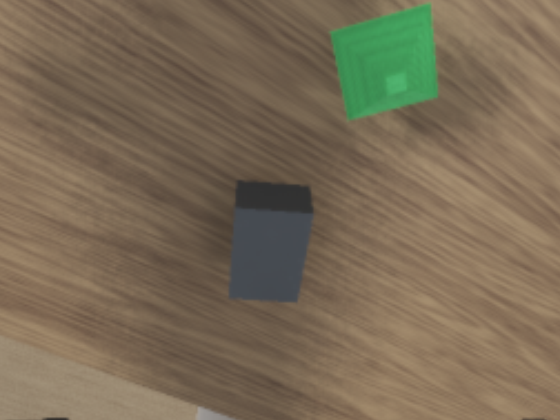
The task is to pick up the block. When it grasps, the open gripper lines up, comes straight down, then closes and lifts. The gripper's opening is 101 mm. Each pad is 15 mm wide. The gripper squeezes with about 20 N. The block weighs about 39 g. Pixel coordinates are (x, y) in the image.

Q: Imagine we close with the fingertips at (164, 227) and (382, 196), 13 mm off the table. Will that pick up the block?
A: Yes.
